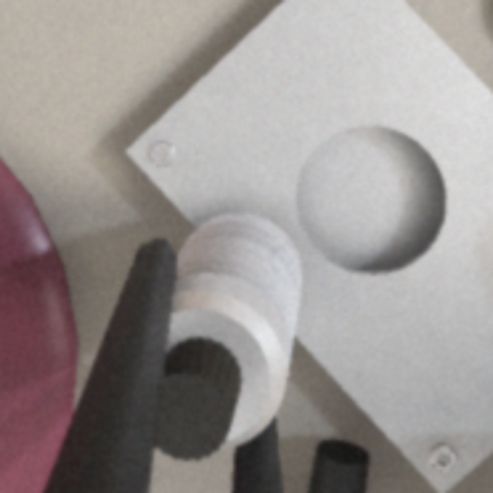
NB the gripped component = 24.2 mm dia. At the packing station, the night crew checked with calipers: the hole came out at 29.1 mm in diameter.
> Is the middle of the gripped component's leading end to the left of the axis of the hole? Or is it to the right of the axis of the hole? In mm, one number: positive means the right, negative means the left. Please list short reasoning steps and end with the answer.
Leading end at (240, 270), hole at (370, 200)
Gap along the axis ≈ 2.0 mm
Pushed straight in, it lands at (242, 268)
Its miss has a component of 128.6 px to the left
Scale that way ≈ 5.14 px/mm
Offset = 128.6 / 5.14 = 25.0 mm
Final answer: -25.0

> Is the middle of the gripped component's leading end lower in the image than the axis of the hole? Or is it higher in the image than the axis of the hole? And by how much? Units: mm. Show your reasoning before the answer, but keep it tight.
Leading end at (240, 270), hole at (370, 200)
Gap along the axis ≈ 2.0 mm
Pushed straight in, it lands at (242, 268)
Its miss has a component of 71.0 px toward the bottom of the picture
Scale that way ≈ 5.1 px/mm
Offset = 71.0 / 5.1 = 13.9 mm
Final answer: Lower, 13.9 mm

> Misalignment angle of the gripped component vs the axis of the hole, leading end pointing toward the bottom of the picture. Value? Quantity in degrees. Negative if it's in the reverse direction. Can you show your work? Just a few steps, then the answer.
Leading end at (240, 270)
50 mm back along its center line: (197, 385)
If it were straight, that would be at (203, 362)
The difference has a component of 23.7 px toward the bottom of the picture
At about 7.05 px/mm, that's 23.7 / 7.05 = 3.4 mm
Its tail end leans asin(3.4 / 50) = 4° that way, so its leading end points toward the top of the picture
Final answer: -4

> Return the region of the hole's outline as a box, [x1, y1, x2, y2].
[295, 125, 446, 274]

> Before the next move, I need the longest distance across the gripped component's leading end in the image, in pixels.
104 px

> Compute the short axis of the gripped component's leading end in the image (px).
99 px

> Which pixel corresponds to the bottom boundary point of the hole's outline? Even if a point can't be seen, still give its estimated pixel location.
(370, 275)

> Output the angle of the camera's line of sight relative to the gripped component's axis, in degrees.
20 deg

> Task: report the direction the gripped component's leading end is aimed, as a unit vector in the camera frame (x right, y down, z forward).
[0.13, -0.09, 0.99]
